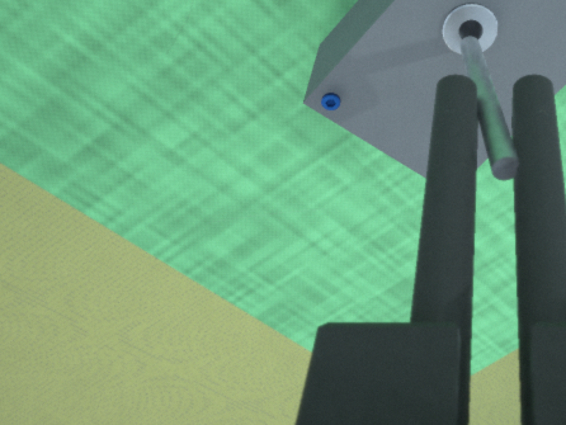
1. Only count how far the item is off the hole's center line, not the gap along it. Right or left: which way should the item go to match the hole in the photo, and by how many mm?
Right, 1 mm
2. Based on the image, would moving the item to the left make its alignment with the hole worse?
Yes
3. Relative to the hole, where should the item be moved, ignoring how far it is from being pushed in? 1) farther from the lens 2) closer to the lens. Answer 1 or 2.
2
